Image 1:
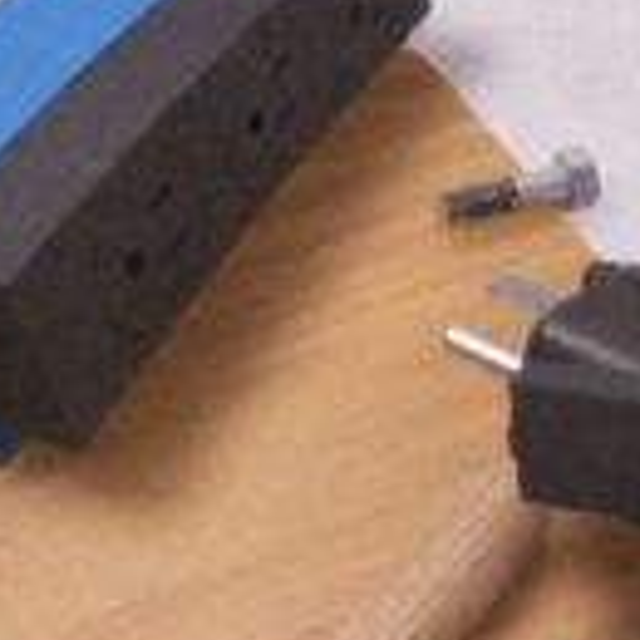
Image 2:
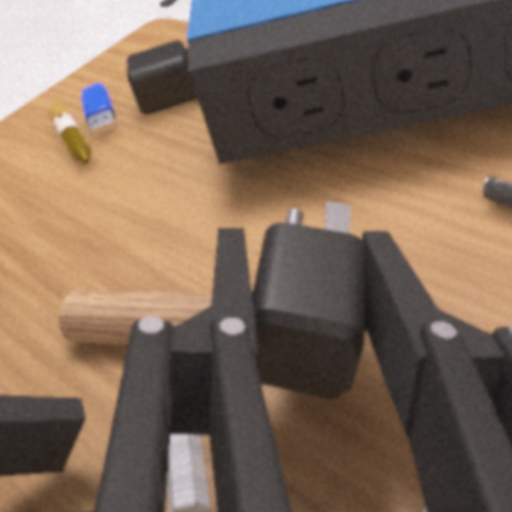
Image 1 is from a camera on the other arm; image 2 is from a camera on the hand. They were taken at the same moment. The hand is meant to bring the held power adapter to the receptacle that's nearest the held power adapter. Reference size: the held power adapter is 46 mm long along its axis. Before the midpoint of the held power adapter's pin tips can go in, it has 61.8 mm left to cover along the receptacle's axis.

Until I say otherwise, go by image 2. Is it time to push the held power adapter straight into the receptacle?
Not yet. Tilt the held power adapter's tail end 12° right, pivoting on its tip. Roll it 17° counterclockwise, as seen from its tail end. Then push it straight in.
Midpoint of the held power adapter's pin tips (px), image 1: (469, 324)
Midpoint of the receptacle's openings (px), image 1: (152, 241)
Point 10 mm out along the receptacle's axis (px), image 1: (198, 252)
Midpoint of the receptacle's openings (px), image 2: (295, 99)
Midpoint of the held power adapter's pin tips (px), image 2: (316, 217)
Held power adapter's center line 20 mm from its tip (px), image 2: (310, 273)
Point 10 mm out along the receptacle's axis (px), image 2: (298, 114)
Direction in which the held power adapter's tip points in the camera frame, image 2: [0.21, -0.58, 0.78]
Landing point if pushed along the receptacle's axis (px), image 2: (296, 100)
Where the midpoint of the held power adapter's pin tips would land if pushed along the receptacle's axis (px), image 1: (152, 243)
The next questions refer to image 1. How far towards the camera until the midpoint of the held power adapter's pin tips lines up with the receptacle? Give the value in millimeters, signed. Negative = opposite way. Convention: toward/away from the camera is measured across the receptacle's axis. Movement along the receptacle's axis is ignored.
0.3
